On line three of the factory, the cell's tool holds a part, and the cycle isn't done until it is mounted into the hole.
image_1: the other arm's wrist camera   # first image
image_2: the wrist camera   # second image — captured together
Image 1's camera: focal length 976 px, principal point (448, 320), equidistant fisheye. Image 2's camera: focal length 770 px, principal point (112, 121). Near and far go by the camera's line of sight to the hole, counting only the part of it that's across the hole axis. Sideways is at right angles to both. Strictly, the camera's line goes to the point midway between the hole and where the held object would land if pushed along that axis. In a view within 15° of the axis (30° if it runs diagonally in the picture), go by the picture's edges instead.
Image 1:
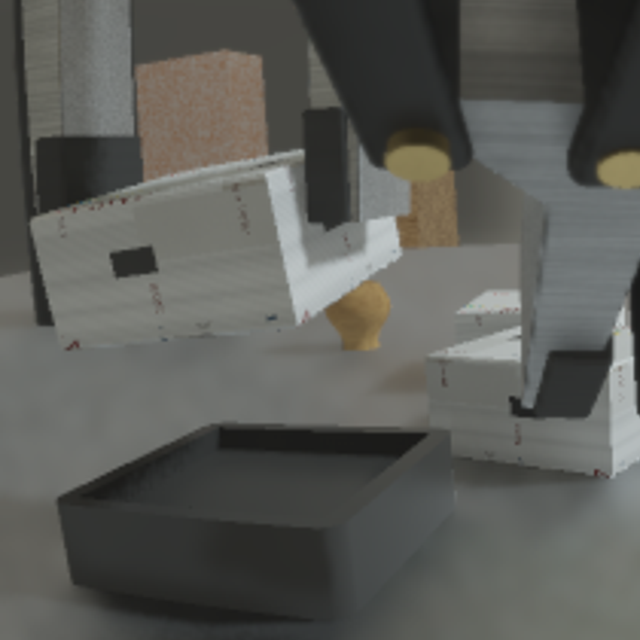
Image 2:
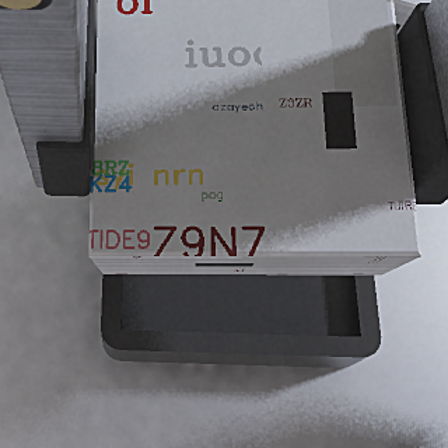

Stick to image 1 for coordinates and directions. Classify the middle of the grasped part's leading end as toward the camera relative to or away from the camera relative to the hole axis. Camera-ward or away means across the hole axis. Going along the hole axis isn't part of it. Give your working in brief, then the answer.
Image 1: leading end at (239, 301), hole at (261, 465)
Image 2: leading end at (235, 143), hole at (236, 218)
Let g be the gap along the axis, d the offset away from image 1's camera, and s the offset to the right in image 1
s ≈ -1.0 mm
In image 1 it looks 30.0 mm out along the axis: 0.96 g + 0.27 d = 30.0
In image 2 it looks -5.5 mm across the axis (right is positive): -0.82 d + 0.58 s = -5.5
Solving: g = 29.6 mm, d = 6.0 mm
So: away
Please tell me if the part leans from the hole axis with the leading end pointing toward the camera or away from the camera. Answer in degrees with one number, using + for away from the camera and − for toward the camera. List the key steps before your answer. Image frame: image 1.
If it were straight, the part would be seen about 84° from end-on
It's seen about 79° from end-on
Its rear end leans 84 - 79 = 5° toward the camera, so its leading end points away from the camera
So: 5
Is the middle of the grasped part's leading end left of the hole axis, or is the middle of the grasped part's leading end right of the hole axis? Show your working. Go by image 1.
Leading end at (239, 301), hole at (261, 465)
Gap along the axis ≈ 29.5 mm
Pushed straight in, it lands at (255, 457)
Its miss has a component of 5.2 px left
Scale that way ≈ 5.36 px/mm
Offset = 5.2 / 5.36 = 1.0 mm
So: left
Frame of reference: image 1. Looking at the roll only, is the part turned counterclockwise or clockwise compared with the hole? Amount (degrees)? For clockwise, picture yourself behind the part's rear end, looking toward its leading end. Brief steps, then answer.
Across its leading end, its midline runs from (138, 313) to (353, 289)
Matched to the hole, that would run from (139, 313) to (352, 289)
So it's rolled about 1° counterclockwise
So: 1° counterclockwise
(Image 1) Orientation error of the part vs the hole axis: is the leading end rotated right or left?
right
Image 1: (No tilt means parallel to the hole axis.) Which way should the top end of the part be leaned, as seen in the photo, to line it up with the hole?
Right
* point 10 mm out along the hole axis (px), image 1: (255, 412)
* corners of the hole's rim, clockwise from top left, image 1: (77, 497), (218, 427), (430, 433), (324, 518)
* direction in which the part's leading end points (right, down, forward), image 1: [0.17, 0.95, 0.25]
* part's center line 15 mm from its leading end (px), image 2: (241, 117)
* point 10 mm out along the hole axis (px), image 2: (242, 203)
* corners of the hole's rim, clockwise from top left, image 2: (126, 114), (338, 119), (361, 337), (120, 329)
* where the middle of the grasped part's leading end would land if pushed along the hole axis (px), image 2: (217, 197)
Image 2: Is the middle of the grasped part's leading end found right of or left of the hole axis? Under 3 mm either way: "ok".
left
